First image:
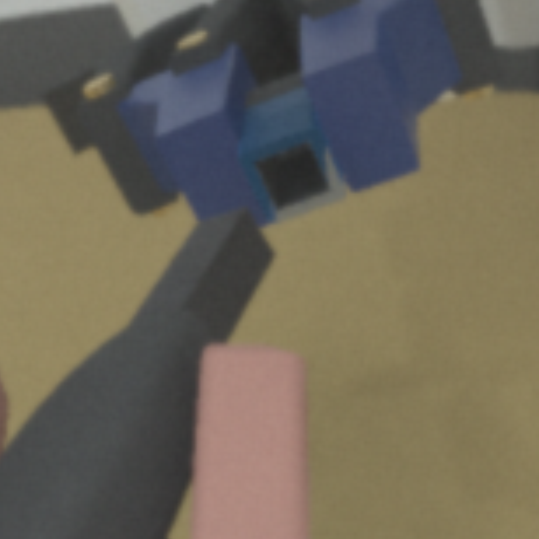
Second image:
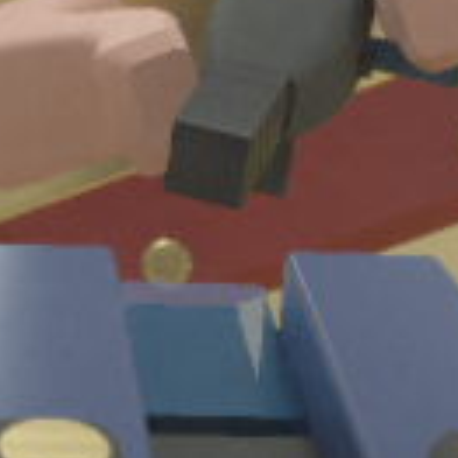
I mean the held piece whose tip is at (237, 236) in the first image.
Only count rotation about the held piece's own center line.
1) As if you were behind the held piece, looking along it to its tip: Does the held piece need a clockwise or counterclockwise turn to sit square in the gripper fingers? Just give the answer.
clockwise
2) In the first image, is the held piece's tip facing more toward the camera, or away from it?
away
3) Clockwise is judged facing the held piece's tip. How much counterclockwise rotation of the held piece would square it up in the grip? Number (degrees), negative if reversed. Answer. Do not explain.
30
